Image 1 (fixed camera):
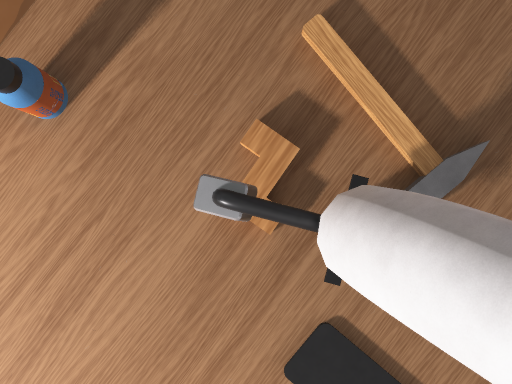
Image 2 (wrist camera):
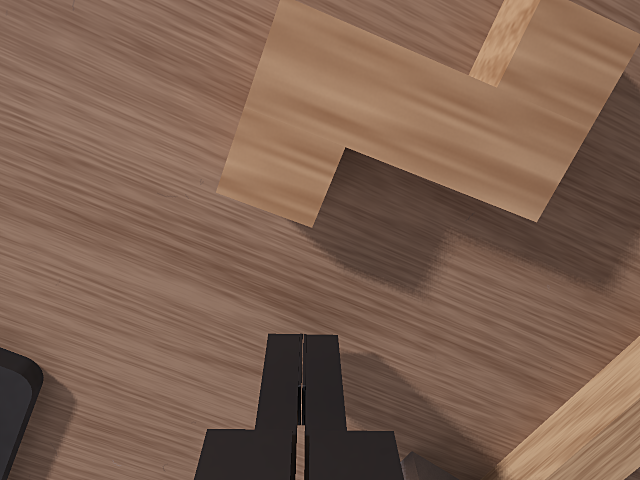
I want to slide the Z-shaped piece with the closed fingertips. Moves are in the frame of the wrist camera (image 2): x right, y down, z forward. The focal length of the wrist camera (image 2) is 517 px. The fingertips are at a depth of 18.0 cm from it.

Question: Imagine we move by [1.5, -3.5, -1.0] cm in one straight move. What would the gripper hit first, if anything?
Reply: Nothing
